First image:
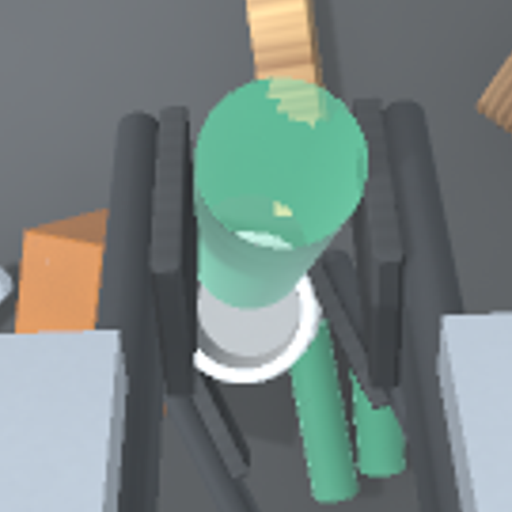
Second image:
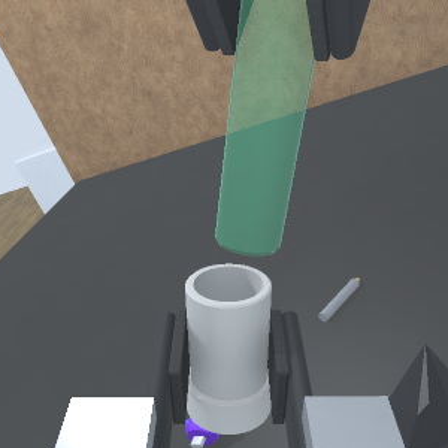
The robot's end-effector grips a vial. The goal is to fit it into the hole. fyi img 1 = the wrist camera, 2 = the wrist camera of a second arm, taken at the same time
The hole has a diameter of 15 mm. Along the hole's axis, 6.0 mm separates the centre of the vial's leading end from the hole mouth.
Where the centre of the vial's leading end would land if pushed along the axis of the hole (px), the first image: [250, 253]
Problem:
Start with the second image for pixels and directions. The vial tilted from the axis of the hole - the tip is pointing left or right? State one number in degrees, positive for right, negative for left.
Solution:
-7
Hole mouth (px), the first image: [243, 311]
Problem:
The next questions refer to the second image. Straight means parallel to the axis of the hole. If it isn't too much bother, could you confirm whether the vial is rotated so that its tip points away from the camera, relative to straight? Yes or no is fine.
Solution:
No
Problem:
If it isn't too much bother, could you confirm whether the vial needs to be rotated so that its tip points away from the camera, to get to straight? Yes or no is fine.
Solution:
Yes
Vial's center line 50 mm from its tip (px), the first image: [277, 172]
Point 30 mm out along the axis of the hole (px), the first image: [234, 321]
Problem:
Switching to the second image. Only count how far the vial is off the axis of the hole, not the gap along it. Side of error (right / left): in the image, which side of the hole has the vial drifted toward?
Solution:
Right
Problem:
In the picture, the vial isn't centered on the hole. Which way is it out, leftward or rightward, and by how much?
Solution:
Rightward, 4.0 mm
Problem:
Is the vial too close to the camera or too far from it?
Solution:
Too far
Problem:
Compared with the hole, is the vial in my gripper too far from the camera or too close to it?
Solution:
It's too far from the camera.
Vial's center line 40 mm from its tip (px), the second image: [279, 24]
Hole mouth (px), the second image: [228, 283]
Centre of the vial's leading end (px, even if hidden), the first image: [249, 252]
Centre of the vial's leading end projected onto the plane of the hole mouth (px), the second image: [246, 269]
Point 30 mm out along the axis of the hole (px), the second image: [227, 135]
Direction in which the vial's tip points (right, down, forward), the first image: [-0.04, 0.14, 0.99]
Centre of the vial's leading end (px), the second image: [247, 244]
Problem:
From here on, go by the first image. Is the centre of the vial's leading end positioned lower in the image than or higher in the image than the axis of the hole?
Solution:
Higher
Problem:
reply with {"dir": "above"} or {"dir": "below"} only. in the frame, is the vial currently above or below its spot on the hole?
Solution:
{"dir": "above"}
